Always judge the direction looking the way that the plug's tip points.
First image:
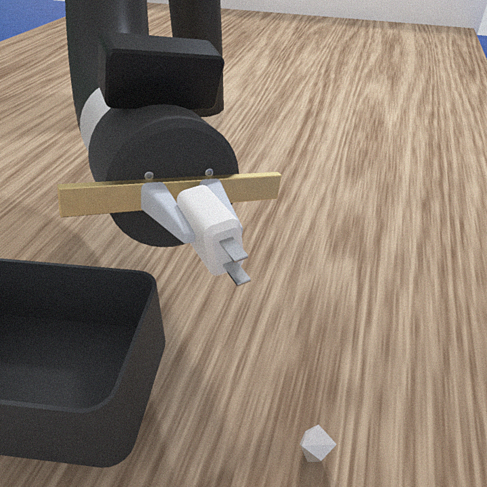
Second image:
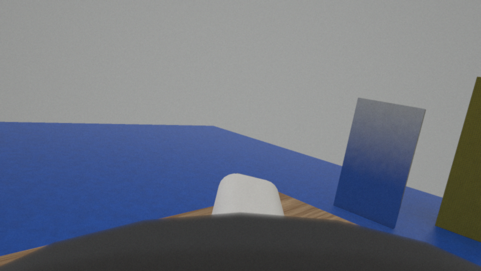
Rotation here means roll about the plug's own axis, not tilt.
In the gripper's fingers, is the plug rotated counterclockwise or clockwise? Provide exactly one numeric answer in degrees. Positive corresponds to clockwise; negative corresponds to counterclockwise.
14
